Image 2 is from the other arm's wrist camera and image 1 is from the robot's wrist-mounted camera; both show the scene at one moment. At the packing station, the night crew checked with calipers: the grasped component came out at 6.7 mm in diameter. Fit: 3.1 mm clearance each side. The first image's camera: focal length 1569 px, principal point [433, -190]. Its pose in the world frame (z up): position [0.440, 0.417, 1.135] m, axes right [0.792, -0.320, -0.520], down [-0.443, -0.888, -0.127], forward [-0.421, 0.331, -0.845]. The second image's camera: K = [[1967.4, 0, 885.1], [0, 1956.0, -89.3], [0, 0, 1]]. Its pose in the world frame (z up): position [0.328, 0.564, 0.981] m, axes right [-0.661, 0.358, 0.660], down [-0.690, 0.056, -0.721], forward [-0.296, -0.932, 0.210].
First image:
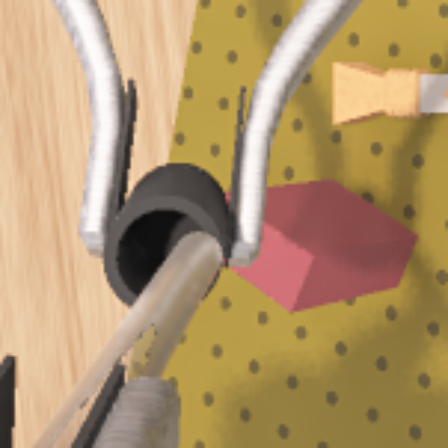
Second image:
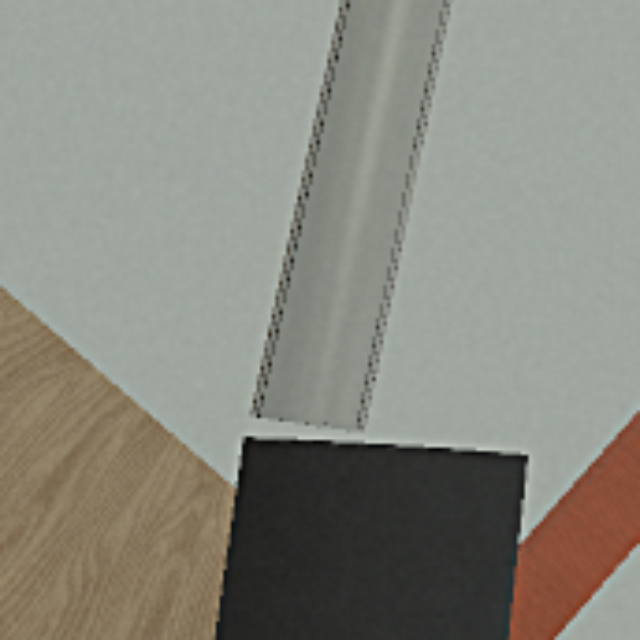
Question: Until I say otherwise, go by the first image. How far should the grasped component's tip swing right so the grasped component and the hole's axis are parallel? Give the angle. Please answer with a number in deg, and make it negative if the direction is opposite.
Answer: -4

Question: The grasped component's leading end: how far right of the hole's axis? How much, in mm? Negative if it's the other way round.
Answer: 4.8

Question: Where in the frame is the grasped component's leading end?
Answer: [198, 256]

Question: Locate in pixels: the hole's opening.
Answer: [163, 255]

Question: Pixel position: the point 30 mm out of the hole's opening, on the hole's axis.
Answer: [147, 302]

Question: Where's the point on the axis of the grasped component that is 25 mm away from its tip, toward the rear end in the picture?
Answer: [174, 293]

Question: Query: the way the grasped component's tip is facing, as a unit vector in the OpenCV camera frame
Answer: [-0.03, 0.10, 0.99]

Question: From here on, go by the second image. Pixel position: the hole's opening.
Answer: [388, 446]

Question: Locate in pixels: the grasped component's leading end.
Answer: [307, 423]

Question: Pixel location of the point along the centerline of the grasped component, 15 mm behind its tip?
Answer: [360, 175]

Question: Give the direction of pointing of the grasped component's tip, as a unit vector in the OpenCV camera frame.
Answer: [-0.14, 0.95, -0.26]

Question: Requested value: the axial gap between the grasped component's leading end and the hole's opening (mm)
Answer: 1.0

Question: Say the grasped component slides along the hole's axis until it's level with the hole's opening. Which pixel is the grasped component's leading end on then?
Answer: [305, 441]

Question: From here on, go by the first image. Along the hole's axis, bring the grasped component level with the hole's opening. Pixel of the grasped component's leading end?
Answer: [198, 255]
